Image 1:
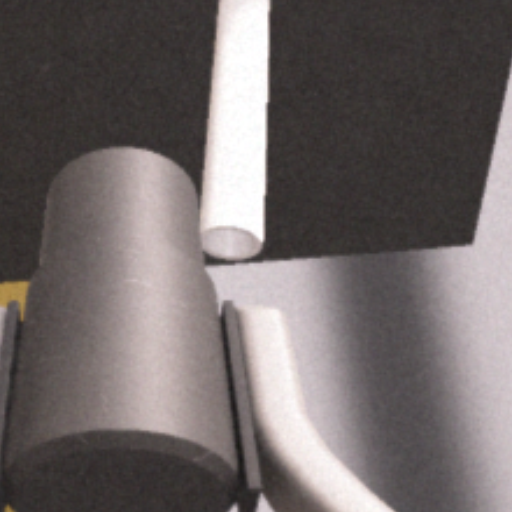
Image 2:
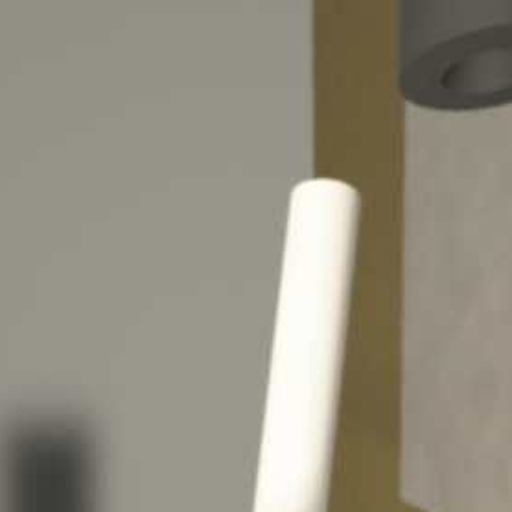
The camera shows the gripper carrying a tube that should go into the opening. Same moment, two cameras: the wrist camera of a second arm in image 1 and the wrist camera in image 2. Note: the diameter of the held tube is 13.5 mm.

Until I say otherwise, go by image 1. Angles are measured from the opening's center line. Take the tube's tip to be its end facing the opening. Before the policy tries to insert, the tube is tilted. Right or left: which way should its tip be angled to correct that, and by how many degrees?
Right, 9 degrees
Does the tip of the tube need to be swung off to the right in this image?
Yes.
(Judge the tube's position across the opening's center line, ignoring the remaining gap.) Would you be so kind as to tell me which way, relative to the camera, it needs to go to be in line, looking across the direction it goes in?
Toward the camera
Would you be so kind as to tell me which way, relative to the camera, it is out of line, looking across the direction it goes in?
Away from the camera
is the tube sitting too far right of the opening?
yes
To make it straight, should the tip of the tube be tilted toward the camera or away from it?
The tip should be tilted 11° toward the camera.
